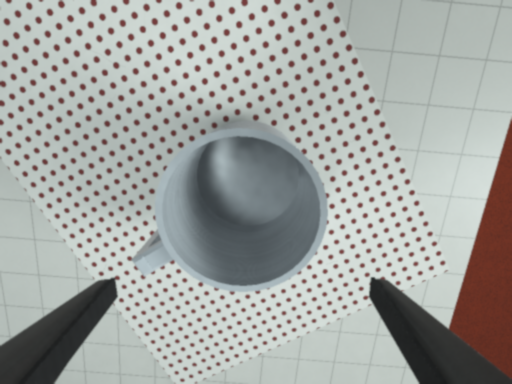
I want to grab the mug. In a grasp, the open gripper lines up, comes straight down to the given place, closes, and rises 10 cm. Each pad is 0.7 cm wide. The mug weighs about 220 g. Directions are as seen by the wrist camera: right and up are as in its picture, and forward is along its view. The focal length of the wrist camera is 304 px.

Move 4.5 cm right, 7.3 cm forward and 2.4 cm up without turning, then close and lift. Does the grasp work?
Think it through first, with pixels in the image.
Open fingertips: [258, 202] and [401, 201]
Their height above the table: 6.2 cm
Way in: clear.
The fingers overlap it by 2.4 cm from their tips.
Width at the pads: 0.2 cm
Once gripped, the pads press on it head-on.
Weight: about 220 g
Center of mass: [237, 194], 4.4 cm horizontally from the middle of where it's gripped
The pads can hold that.
Answer: Yes

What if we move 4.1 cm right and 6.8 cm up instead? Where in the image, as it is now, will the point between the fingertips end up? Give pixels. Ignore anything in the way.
[374, 65]

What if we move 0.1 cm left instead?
[239, 286]

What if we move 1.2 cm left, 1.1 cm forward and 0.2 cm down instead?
[210, 281]

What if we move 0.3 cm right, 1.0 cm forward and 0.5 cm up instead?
[253, 262]

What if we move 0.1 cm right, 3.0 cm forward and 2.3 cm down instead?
[247, 321]

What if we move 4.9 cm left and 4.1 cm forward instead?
[136, 258]

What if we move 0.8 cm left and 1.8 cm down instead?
[217, 345]

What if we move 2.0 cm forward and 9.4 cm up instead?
[244, 17]
